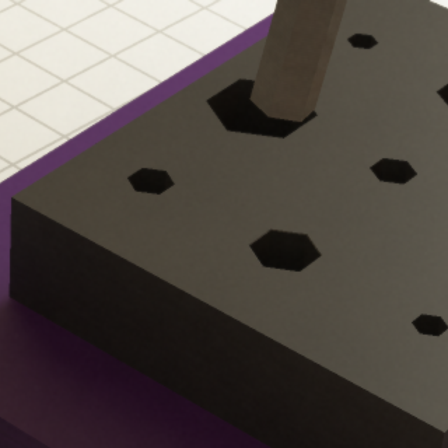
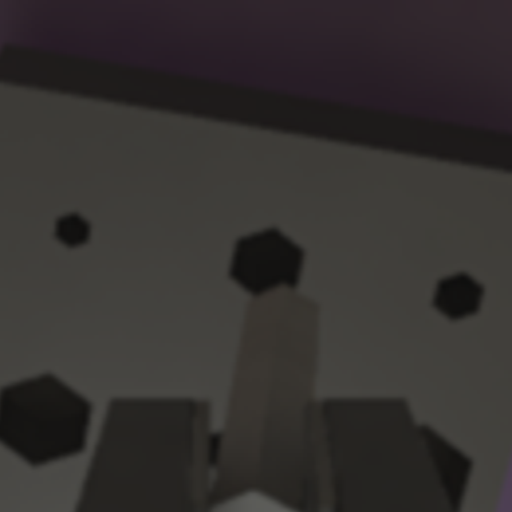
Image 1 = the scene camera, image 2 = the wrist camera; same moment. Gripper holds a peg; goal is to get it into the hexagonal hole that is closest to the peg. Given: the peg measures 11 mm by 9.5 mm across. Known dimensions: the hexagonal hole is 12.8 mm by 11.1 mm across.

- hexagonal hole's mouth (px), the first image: [284, 250]
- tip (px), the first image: [282, 104]
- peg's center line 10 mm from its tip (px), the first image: [297, 52]
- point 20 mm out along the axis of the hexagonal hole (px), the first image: [296, 156]
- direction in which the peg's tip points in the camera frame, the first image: [-0.16, 0.77, 0.62]
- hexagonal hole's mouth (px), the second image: [266, 263]
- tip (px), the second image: [283, 320]
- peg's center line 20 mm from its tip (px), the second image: [271, 409]
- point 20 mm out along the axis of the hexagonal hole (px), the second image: [271, 318]
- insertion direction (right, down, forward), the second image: [0.00, -0.30, 0.95]
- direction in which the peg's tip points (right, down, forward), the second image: [0.11, -0.40, 0.91]
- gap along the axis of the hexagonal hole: 33.6 mm
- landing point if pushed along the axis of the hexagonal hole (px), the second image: [274, 227]
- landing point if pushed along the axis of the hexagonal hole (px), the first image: [263, 265]
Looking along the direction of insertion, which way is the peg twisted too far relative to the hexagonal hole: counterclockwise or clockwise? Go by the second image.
counterclockwise
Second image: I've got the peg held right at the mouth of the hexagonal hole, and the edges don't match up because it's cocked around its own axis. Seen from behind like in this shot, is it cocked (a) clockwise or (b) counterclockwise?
b
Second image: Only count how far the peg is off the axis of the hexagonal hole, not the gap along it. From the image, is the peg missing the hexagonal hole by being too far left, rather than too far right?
No
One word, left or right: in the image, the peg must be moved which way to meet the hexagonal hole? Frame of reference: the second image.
left
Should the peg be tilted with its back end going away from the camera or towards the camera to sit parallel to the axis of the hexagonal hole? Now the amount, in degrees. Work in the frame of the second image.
5° towards
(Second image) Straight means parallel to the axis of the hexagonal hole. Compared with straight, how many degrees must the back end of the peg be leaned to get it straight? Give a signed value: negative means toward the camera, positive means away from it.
-5°
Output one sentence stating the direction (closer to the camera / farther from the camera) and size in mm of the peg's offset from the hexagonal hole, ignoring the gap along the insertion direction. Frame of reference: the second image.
The peg is 6.0 mm closer to the camera.
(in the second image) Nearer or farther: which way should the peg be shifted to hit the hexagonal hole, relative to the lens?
Farther
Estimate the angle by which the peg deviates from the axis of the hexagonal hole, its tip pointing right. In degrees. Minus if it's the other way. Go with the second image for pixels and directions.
+7
